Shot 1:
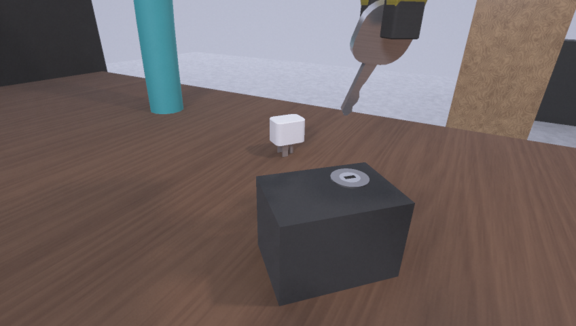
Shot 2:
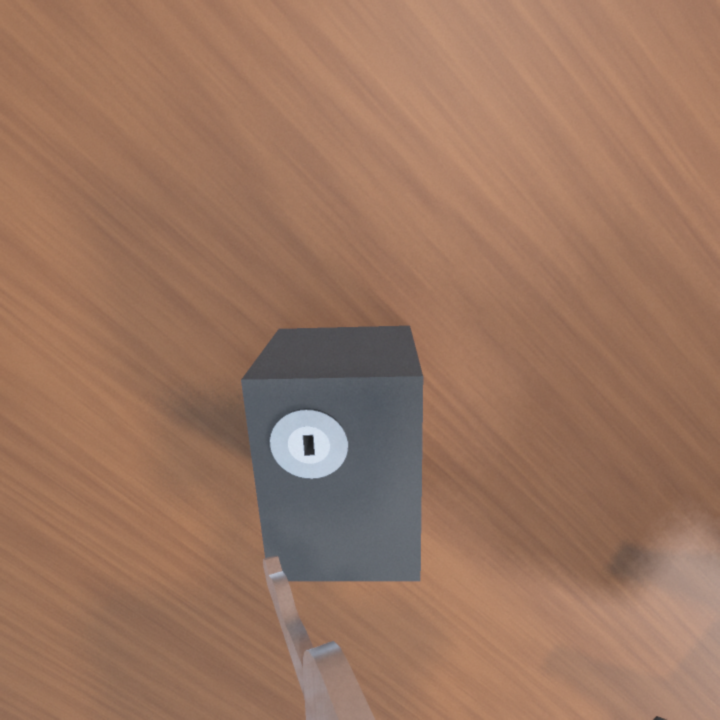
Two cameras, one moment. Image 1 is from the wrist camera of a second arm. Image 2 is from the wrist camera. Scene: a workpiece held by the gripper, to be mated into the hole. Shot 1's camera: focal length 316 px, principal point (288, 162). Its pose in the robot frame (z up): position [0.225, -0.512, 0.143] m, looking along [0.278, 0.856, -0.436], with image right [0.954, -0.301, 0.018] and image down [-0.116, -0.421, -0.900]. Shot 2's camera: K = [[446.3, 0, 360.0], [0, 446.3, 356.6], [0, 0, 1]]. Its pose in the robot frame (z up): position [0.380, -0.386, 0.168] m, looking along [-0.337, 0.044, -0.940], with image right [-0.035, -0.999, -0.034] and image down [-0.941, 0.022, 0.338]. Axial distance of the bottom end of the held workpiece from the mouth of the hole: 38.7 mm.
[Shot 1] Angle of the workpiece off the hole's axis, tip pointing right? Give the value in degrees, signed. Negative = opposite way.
-17.6
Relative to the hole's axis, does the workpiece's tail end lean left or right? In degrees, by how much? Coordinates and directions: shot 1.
Right, 17.6 degrees
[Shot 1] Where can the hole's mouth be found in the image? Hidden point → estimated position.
(349, 177)
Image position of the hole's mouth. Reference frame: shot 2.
(308, 445)
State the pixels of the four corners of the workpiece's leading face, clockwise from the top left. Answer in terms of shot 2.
(262, 558), (275, 555), (276, 563), (263, 566)
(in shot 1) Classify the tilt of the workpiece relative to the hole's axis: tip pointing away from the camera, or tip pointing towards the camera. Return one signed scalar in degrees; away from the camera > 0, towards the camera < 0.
20.2
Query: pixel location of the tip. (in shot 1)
(344, 113)
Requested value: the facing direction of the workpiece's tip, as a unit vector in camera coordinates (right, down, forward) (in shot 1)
[-0.24, 0.63, 0.73]
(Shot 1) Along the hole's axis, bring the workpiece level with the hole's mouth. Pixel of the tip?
(338, 175)
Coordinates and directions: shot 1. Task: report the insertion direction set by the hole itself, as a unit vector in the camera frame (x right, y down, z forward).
[-0.02, 0.90, 0.44]
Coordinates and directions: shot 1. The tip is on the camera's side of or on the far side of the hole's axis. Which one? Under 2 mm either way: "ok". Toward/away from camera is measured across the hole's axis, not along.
ok
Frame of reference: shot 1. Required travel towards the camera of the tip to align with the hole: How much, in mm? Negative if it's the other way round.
0.3
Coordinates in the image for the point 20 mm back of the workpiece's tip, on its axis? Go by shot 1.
(359, 83)
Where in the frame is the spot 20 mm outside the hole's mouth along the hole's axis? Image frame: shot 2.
(297, 486)
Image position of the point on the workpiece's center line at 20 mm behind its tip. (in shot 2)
(293, 628)
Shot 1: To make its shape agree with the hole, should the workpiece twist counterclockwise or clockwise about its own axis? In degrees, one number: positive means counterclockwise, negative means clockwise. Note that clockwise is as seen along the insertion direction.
1.9
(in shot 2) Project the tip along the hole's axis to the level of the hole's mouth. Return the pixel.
(298, 462)
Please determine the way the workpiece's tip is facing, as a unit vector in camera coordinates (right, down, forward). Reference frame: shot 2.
[-0.40, -0.20, 0.89]
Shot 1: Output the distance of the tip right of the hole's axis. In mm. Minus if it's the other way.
-6.8
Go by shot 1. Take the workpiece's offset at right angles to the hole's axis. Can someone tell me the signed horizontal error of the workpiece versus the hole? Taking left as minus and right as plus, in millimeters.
-6.8 mm
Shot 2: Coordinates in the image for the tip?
(269, 560)
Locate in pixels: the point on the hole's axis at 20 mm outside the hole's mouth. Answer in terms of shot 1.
(353, 146)
